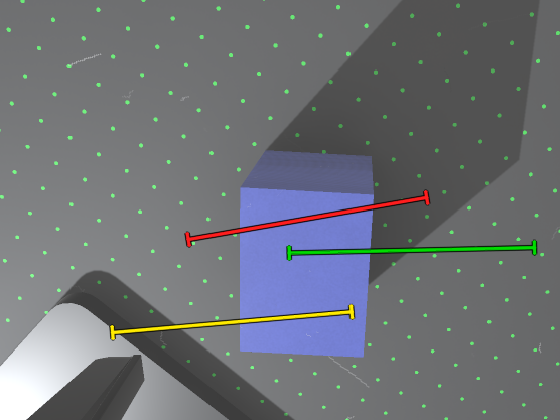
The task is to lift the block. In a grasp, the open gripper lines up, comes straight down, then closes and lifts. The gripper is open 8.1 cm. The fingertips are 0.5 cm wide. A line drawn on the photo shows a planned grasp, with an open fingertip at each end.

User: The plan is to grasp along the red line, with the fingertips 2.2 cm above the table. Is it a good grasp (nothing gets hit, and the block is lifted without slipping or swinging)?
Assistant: Yes.
